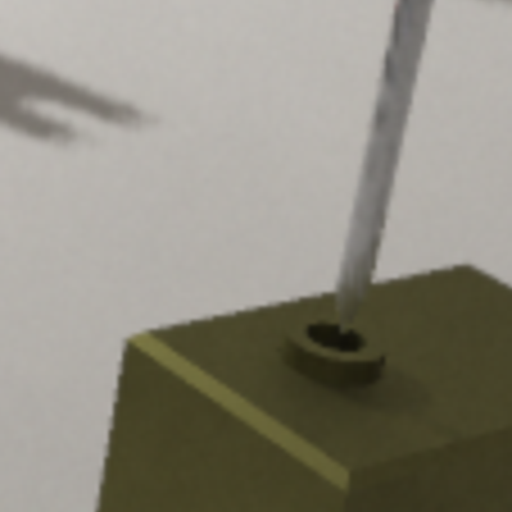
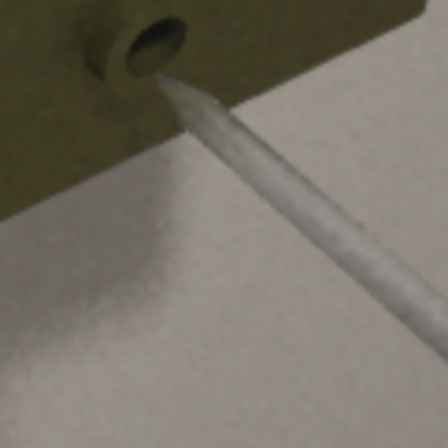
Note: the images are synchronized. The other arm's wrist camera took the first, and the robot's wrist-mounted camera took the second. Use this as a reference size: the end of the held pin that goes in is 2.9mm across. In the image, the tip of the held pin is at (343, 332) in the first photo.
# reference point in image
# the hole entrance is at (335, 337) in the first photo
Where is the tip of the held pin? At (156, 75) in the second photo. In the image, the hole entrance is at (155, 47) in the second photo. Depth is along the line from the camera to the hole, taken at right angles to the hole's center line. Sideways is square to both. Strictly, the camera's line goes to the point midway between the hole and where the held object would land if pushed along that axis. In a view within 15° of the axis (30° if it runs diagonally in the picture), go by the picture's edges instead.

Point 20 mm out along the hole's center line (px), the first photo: (379, 126)
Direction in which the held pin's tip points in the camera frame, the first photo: [-0.09, 0.93, 0.35]
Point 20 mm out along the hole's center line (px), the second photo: (358, 217)
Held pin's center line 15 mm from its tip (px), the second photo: (301, 203)
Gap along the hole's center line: 1 mm
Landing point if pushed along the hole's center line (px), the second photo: (145, 65)
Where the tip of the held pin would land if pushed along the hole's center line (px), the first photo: (340, 345)
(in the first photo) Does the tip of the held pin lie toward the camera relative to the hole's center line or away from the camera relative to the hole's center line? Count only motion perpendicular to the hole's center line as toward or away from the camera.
Toward
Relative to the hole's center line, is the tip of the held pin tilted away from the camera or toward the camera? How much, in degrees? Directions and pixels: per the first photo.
Away, 1°
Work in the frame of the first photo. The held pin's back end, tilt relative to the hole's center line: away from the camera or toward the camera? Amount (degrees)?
Toward, 1°
